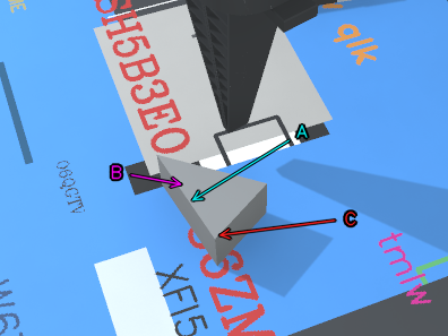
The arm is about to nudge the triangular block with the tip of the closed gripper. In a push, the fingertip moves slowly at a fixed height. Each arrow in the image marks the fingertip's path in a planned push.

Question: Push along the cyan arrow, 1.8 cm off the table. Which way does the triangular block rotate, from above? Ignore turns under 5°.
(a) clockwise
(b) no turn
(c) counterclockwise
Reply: c
